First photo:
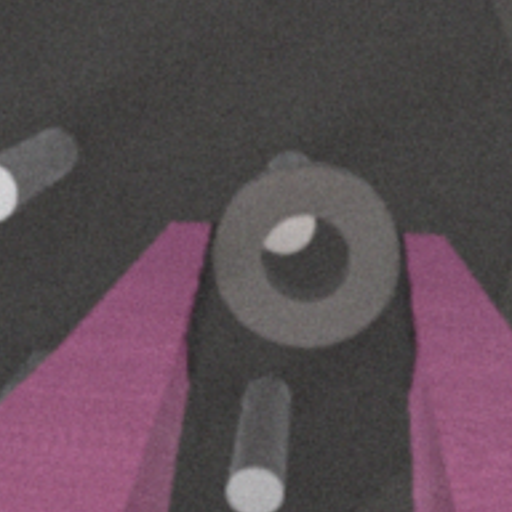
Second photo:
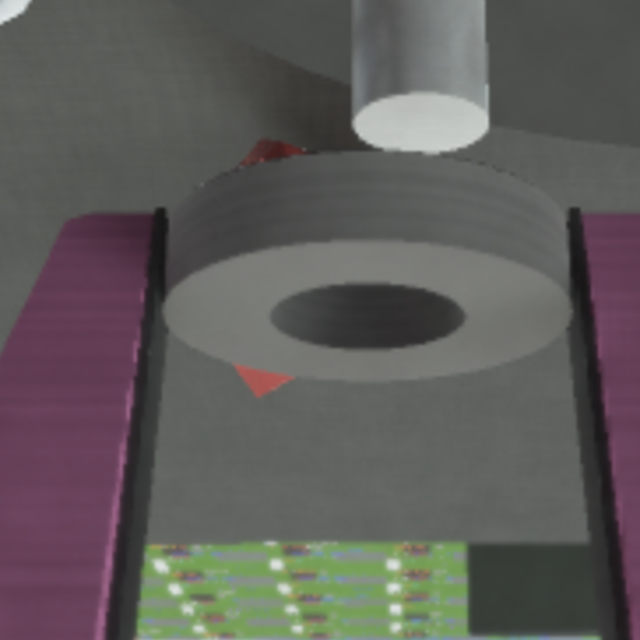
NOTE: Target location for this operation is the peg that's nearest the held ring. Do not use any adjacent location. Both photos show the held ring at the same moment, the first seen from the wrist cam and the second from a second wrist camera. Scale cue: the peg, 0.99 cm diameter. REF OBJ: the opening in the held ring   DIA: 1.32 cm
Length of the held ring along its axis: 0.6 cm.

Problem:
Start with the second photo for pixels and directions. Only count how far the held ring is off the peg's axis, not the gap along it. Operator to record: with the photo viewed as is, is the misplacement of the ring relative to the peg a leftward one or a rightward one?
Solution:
Leftward
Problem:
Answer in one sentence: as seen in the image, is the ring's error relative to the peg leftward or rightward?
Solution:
Its error is leftward.
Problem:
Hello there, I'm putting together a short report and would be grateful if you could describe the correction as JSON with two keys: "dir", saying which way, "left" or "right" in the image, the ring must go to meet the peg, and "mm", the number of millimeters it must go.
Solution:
{"dir": "right", "mm": 3.9}
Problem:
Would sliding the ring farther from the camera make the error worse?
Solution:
No
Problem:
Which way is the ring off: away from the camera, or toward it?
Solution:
toward
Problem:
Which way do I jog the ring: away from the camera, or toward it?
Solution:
away
